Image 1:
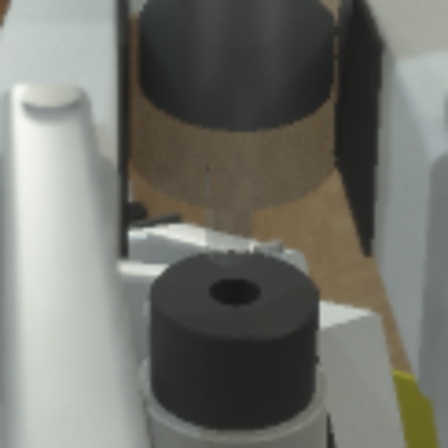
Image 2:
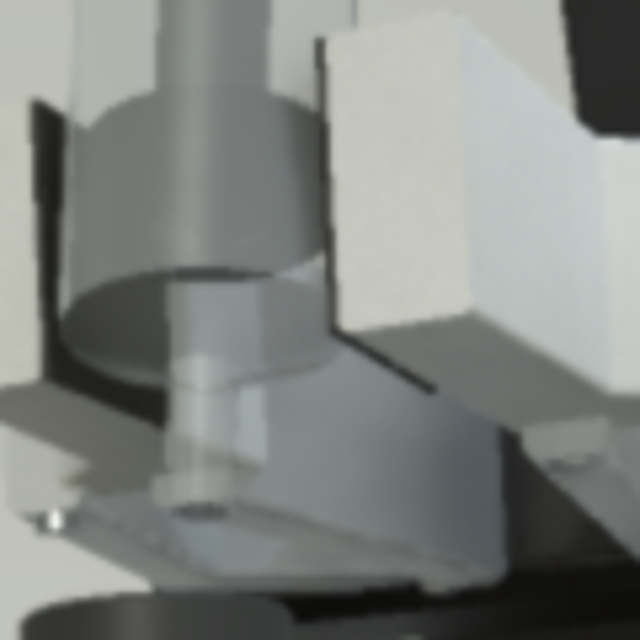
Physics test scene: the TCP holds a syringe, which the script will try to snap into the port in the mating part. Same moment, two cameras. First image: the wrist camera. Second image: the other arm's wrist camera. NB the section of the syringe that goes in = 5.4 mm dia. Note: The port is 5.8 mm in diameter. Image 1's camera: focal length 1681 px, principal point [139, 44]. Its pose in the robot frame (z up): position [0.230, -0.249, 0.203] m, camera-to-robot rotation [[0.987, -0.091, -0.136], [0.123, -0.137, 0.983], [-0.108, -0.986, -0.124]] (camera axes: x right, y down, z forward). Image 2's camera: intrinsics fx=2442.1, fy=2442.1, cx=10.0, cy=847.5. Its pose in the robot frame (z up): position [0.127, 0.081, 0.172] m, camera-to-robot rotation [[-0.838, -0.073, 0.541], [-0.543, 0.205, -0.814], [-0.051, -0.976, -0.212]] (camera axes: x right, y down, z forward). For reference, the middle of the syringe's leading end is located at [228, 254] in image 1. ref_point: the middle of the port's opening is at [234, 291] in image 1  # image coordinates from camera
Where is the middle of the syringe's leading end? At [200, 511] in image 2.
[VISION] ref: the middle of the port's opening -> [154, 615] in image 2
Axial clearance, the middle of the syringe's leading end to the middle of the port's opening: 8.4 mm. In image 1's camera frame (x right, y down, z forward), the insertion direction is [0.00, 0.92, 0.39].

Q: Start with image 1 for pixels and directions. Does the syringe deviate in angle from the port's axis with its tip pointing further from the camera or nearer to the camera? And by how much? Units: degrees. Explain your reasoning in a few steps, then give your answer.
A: If it were straight, the syringe would be seen about 60° from end-on
It's seen about 51° from end-on
Its back end leans 60 - 51 = 9° nearer to the camera, so its tip points further from the camera
So: 9° further

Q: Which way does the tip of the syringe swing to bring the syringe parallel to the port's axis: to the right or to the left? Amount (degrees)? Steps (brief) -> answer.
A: Tip at [228, 254]
20 mm back along its center line: [234, 96]
If it were straight, that would be at [232, 82]
The difference has a component of 2.6 px to the right
At about 9.93 px/mm, that's 2.6 / 9.93 = 0.3 mm
Its back end leans asin(0.3 / 20) = 1° that way, so its tip points to the left
So: 1° right

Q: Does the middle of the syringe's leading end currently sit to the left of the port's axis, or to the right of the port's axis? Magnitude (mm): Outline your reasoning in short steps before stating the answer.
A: Tip at [228, 254], port at [234, 291]
Gap along the axis ≈ 8.4 mm
Pushed straight in, it lands at [226, 321]
Its miss has a component of 7.1 px to the left
Scale that way ≈ 9.11 px/mm
Offset = 7.1 / 9.11 = 0.8 mm
So: 0.8 mm left

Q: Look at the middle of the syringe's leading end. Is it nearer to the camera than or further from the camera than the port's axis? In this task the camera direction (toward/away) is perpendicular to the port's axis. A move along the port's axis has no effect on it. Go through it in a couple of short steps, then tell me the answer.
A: Image 1: tip at [228, 254], port at [234, 291]
Image 2: tip at [200, 511], port at [154, 615]
Let g be the gap along the axis, d the offset away from image 1's camera, and s the offset to the right in image 1
s ≈ -0.8 mm
In image 1 it looks 3.9 mm out along the axis: 0.85 g + 0.52 d = 3.9
In image 2 it looks 3.5 mm across the axis (right is positive): -0.46 d - 0.89 s = 3.5
Solving: g = 8.3 mm, d = -6.1 mm
So: Nearer
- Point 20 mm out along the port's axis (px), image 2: [147, 335]
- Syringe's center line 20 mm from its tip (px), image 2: [207, 256]
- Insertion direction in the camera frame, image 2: [0.02, 1.00, -0.08]
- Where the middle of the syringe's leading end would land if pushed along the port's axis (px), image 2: [203, 626]
